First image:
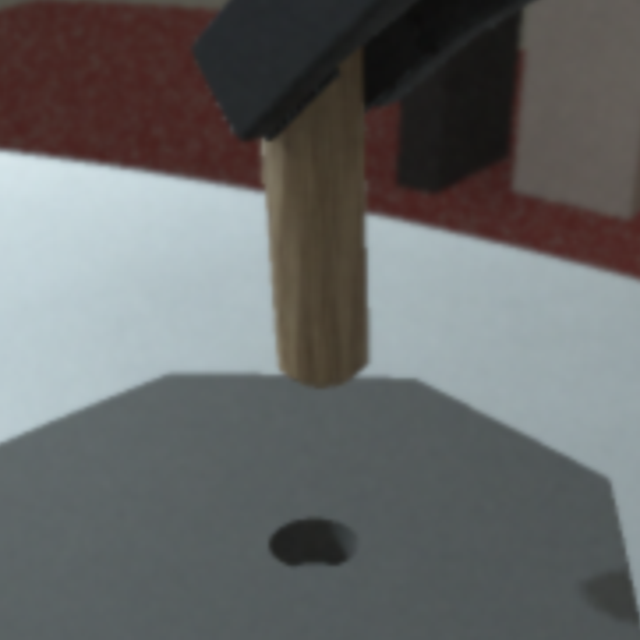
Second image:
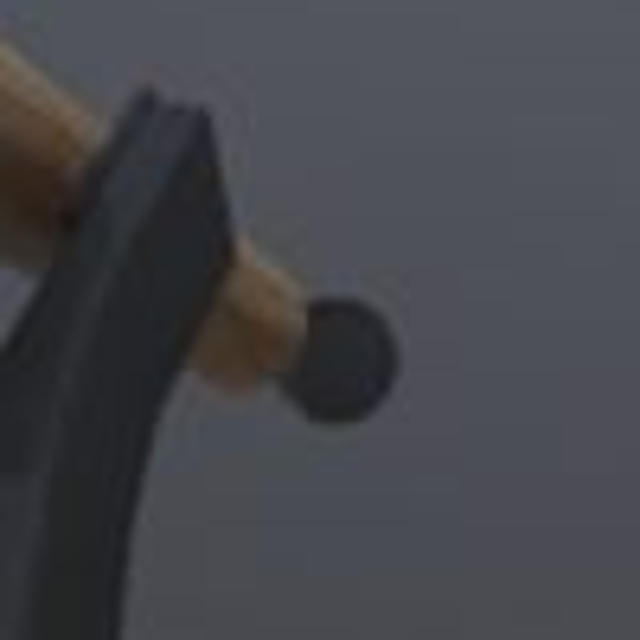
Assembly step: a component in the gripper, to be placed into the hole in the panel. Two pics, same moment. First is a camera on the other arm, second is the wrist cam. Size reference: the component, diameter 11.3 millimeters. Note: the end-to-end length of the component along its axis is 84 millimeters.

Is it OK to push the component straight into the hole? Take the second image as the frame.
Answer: No. Tilt the component's tail end 3 degrees right, pivoting on its leading end. Move the component 2.1 mm up in the image. Then guide it straight in.
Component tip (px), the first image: [324, 374]
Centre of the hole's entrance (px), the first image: [313, 543]
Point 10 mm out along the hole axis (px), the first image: [313, 481]
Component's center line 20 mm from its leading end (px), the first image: [316, 224]
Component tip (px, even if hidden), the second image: [248, 330]
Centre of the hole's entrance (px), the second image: [334, 361]
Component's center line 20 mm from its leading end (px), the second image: [159, 270]
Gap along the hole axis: 26.6 mm
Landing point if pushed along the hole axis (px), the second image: [330, 383]
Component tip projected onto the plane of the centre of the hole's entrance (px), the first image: [323, 550]
